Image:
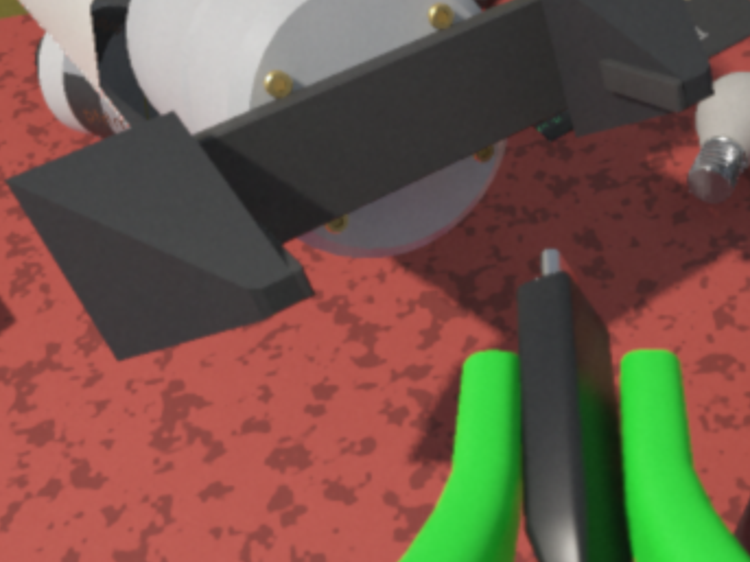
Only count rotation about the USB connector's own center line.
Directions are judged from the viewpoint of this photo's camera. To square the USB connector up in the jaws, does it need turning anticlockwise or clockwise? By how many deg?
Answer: 25 degrees clockwise
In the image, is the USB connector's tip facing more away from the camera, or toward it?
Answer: away
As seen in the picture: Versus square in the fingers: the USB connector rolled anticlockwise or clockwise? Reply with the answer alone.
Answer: anticlockwise
